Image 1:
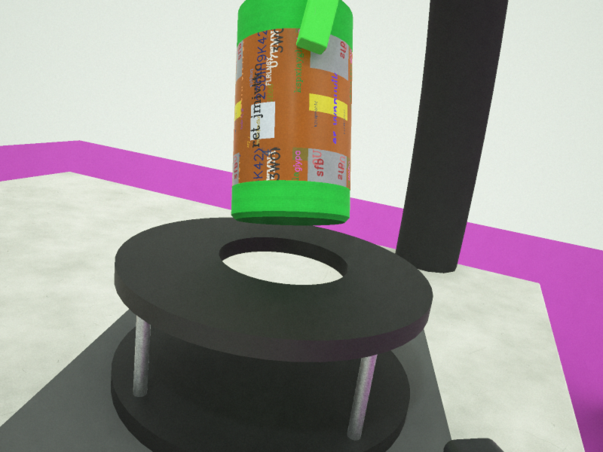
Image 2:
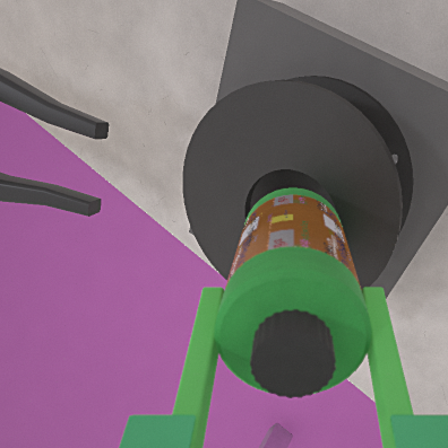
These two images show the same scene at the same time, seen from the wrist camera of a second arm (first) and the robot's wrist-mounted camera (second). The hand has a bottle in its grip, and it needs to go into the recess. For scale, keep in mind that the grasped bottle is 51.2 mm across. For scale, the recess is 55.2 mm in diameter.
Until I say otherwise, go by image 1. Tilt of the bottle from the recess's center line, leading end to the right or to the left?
right

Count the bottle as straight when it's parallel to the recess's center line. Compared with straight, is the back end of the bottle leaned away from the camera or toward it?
Away from the camera

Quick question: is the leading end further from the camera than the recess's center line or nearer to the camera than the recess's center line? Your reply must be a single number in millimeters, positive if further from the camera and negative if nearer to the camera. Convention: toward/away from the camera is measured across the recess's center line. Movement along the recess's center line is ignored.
+7.8
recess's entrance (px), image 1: [284, 258]
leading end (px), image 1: [290, 221]
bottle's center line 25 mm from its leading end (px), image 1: [291, 164]
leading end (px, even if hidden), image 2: [293, 236]
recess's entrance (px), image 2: [289, 220]
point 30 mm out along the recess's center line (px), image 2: [267, 240]
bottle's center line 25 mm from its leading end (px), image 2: [293, 256]
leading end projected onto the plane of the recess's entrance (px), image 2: [302, 226]
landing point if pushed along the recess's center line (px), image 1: [286, 252]
